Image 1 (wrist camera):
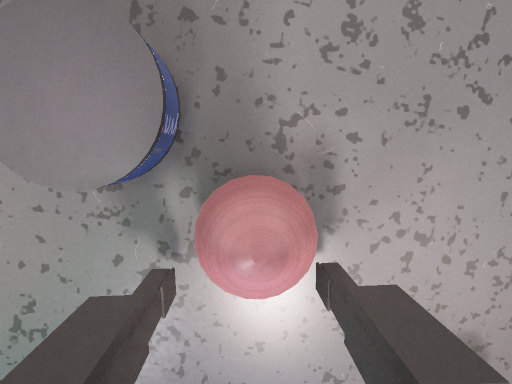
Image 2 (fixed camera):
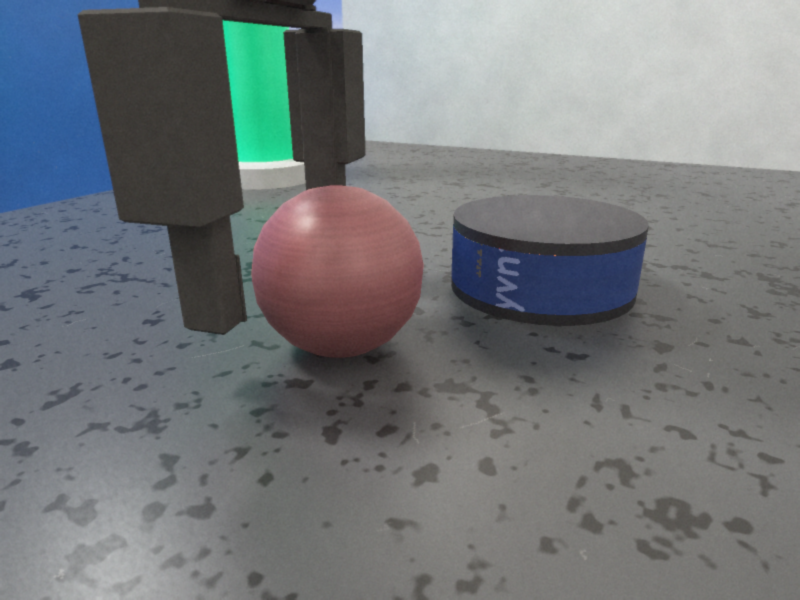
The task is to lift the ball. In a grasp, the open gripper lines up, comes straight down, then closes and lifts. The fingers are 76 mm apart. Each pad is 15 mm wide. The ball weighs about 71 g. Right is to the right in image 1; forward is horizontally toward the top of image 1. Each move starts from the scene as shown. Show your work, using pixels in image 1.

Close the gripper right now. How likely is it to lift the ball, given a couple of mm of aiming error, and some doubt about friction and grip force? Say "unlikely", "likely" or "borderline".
Open fingertips: (175, 280) and (315, 275)
Their height above the table: 23 mm
Way in: clear.
The fingers overlap it by 32 mm from their tips.
They only catch its edge, so the first finger pushes it aside.
Answer: unlikely

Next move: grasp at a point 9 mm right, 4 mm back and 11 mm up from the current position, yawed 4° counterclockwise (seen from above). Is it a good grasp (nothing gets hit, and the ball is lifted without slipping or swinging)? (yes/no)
Open fingertips: (189, 303) and (337, 286)
Their height above the table: 34 mm
Way in: clear.
The fingers overlap it by 16 mm from their tips.
They meet a corner or a slope.
That's too steep for friction to hold.
Answer: no

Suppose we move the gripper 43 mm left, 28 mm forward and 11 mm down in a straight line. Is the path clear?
Path of the gripper's tip: (246, 278) to (169, 223)
Height above the table: 23 mm to 12 mm
After 7 mm, a finger hits the ball at (308, 261).
Answer: No
